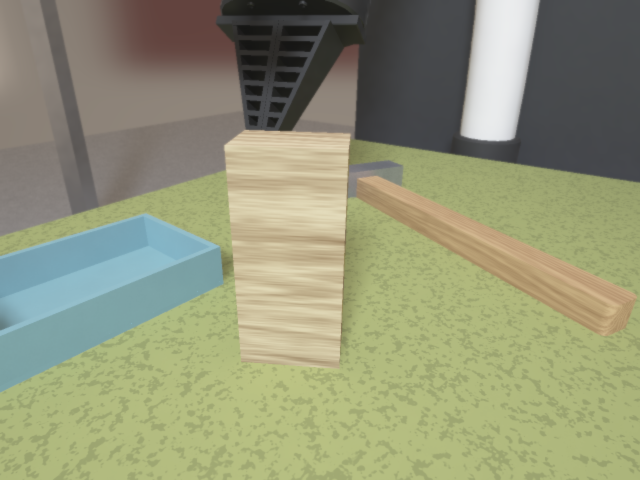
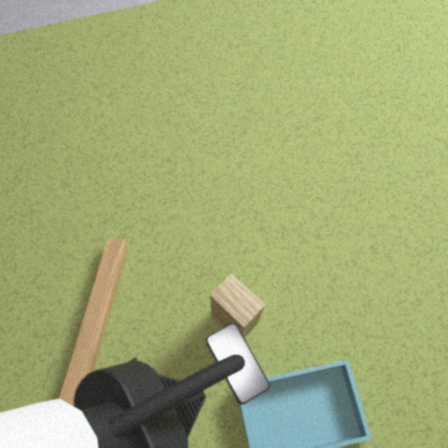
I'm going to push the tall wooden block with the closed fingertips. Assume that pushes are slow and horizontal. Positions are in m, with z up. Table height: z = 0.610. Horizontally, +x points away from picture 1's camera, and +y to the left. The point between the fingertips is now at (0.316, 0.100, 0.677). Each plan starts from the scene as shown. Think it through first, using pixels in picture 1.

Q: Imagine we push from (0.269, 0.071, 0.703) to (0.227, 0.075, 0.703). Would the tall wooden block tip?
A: Center of mass: (293, 253)
Path: (304, 137) to (291, 158)
The push is 0.093 m up, and the edge of the base is 0.015 m past the center of mass.
Tipping takes table friction over about 0.2, and most tables have more.
Answer: Yes.

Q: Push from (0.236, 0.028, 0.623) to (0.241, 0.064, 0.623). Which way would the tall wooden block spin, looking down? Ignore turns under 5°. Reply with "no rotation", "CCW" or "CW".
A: Center of mass: (293, 253)
Path: (389, 312) to (315, 306)
Looking along the push, its line passes 0.015 m right of the center of mass.
Pushing on the right turns it counterclockwise.
Answer: CCW
